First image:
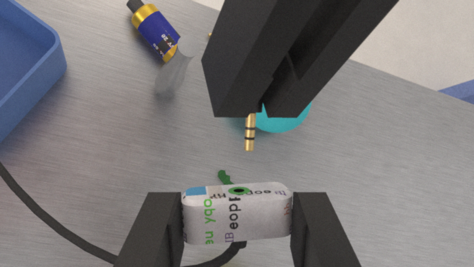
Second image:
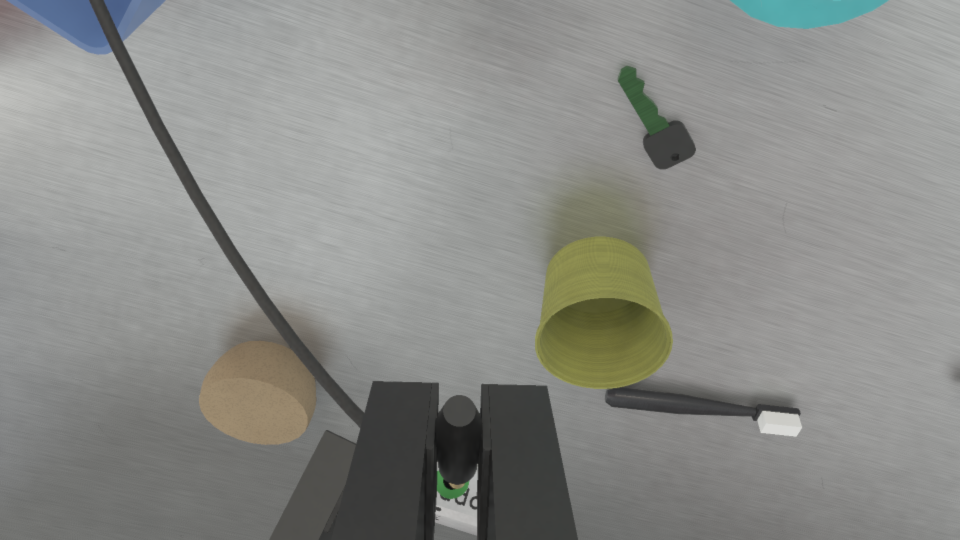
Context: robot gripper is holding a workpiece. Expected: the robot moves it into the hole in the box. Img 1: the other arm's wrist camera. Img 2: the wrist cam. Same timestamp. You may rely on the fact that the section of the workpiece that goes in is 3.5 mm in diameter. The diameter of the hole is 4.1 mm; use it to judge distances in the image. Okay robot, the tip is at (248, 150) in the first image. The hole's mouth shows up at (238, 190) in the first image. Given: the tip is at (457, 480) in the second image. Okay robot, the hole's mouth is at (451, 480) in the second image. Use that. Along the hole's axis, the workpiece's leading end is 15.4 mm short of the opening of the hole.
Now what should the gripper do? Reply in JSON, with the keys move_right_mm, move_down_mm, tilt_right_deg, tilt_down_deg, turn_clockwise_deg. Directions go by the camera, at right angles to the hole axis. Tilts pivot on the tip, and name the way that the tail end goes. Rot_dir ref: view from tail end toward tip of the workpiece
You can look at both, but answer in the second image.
{"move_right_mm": -2.5, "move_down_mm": -3.5, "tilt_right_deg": -5, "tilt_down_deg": 0, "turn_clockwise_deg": 0}
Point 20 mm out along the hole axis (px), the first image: (237, 137)
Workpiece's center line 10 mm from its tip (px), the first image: (250, 122)
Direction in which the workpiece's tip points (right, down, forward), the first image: [-0.06, 0.98, 0.16]
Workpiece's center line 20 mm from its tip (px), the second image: (457, 456)
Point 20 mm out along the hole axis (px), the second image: (443, 458)
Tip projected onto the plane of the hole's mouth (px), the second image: (462, 496)
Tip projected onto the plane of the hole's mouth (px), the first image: (249, 192)
